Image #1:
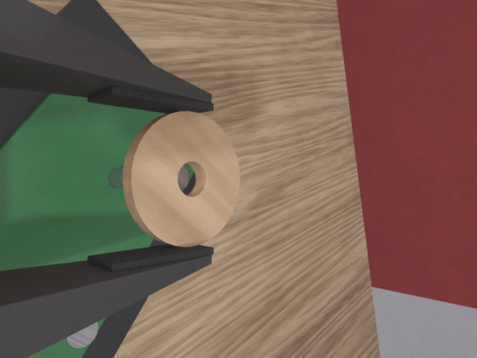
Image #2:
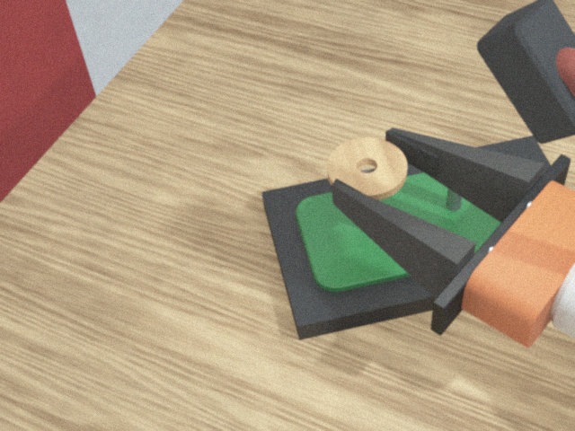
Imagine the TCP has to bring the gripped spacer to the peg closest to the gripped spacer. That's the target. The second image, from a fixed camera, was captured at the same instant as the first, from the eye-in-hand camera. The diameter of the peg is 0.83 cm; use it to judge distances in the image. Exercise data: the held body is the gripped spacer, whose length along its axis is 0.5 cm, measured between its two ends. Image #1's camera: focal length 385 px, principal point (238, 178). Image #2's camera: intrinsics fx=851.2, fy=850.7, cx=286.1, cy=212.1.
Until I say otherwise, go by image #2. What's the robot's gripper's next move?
It's lined up and straight, so guide it straight on.
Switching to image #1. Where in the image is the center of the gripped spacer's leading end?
(182, 179)
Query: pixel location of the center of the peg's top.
(178, 177)
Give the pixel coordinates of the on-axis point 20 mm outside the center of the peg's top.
(220, 177)
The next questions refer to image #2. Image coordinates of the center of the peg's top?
(366, 175)
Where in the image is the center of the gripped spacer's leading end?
(366, 172)
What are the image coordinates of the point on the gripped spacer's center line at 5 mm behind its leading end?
(367, 165)
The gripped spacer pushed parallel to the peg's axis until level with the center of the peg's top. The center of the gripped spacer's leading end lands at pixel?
(366, 174)
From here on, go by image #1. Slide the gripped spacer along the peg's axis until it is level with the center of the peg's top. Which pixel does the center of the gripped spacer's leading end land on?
(178, 179)
